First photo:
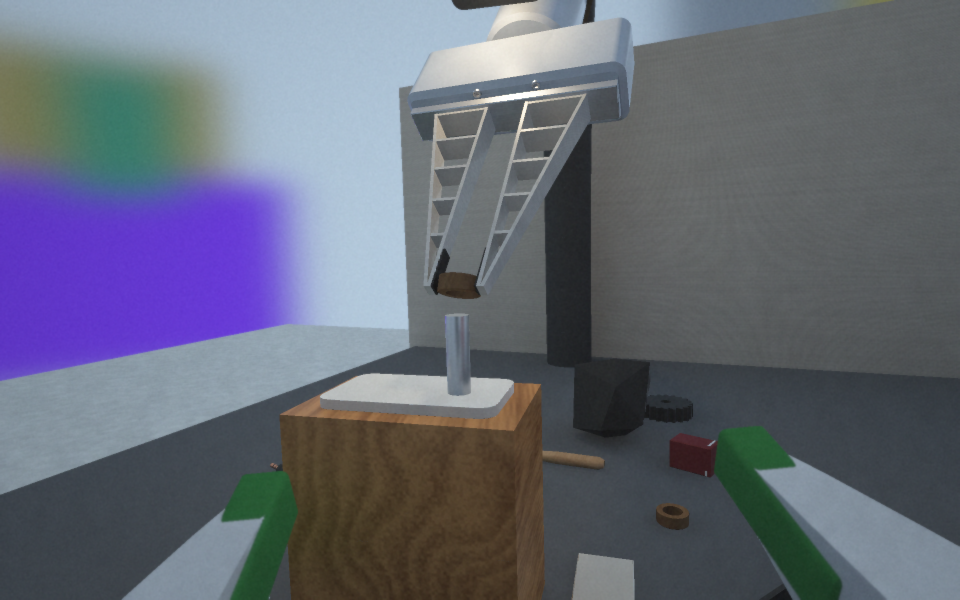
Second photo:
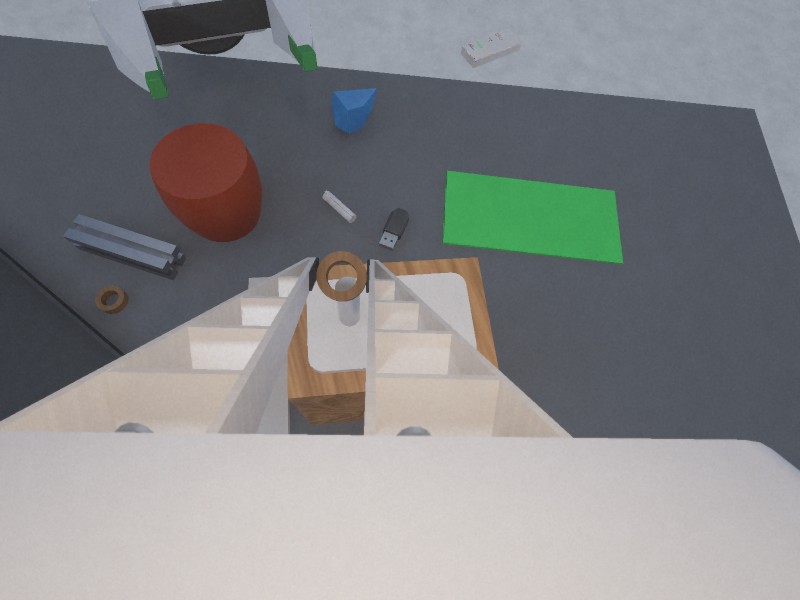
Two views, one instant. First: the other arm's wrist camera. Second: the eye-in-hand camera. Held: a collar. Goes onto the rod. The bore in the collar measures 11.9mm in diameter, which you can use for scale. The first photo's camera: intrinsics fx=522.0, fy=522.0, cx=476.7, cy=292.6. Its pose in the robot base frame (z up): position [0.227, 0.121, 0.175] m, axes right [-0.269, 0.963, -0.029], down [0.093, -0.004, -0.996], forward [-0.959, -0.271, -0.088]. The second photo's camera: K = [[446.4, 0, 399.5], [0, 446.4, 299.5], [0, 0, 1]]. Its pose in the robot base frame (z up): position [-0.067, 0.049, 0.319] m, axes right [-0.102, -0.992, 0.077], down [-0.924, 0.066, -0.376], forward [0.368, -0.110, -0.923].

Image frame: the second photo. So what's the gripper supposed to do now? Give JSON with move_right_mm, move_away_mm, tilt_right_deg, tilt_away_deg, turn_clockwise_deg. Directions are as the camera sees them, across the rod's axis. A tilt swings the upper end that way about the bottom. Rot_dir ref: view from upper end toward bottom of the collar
{"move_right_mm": 1.5, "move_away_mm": -0.5, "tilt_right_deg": 3, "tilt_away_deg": 19, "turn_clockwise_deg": 0}
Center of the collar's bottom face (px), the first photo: (459, 294)
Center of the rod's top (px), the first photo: (456, 315)
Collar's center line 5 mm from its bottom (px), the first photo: (460, 283)
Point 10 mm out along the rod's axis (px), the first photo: (456, 292)
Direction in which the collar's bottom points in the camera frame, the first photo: [-0.10, 0.97, -0.22]
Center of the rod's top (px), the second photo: (347, 287)
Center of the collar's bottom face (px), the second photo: (342, 277)
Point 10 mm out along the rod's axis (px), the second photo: (346, 277)
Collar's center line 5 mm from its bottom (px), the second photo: (341, 276)
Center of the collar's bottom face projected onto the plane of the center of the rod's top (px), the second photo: (343, 287)
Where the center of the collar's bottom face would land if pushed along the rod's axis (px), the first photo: (459, 315)

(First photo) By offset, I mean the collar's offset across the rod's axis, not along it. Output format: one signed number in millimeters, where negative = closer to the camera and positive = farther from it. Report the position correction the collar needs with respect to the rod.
0.9

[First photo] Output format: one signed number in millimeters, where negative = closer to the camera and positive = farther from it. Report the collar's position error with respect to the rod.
-0.9
